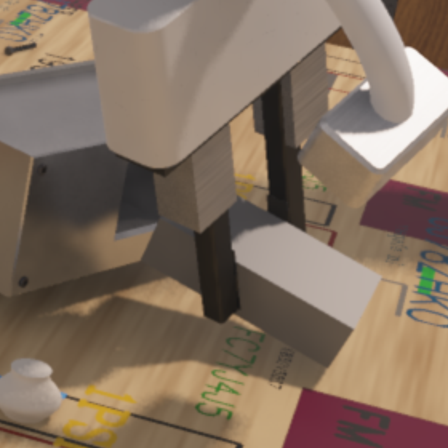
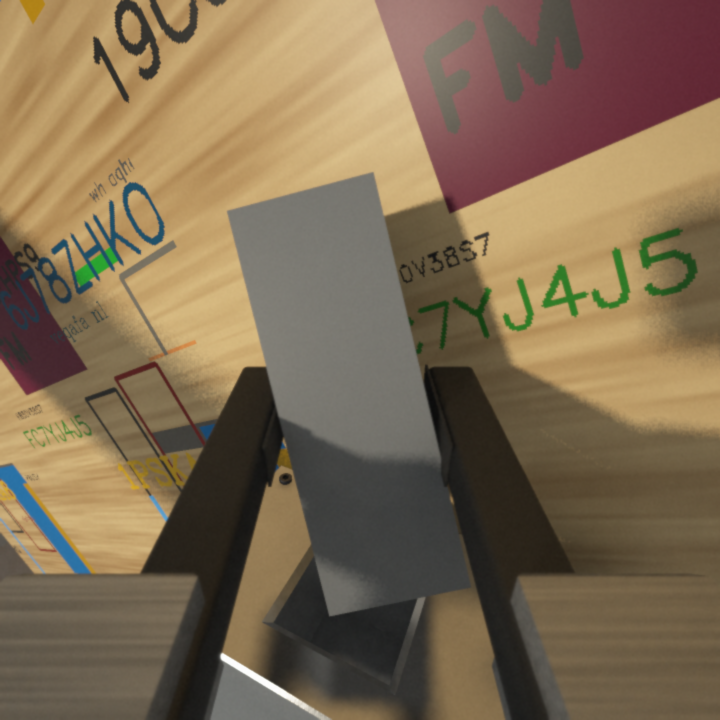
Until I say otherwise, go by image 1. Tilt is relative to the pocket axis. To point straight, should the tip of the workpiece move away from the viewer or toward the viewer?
away
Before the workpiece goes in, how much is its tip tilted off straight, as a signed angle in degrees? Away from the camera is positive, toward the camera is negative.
-30°
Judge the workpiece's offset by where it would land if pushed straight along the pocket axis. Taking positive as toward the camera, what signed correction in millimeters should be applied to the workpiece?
-7.9 mm
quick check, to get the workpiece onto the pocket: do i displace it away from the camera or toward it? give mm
away from the camera, 7.9 mm
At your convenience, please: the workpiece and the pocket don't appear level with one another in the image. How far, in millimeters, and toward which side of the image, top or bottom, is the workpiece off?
Toward the bottom, 4.3 mm
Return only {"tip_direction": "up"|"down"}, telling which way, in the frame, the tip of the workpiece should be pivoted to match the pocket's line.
{"tip_direction": "down"}
